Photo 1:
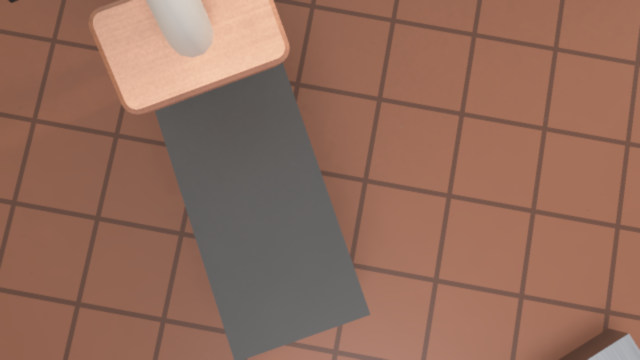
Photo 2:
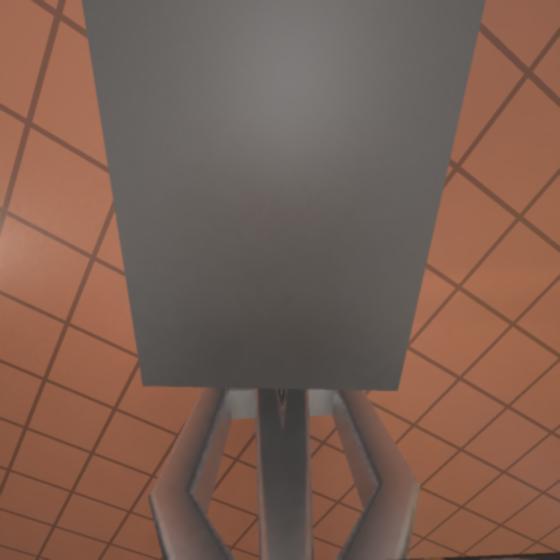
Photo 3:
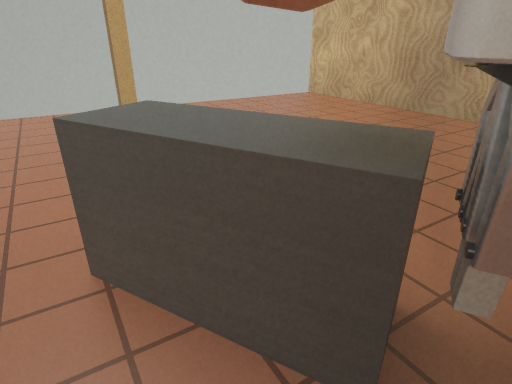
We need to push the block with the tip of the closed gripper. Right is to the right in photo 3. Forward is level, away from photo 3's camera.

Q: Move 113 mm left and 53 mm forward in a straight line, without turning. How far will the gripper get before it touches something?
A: About 12 mm
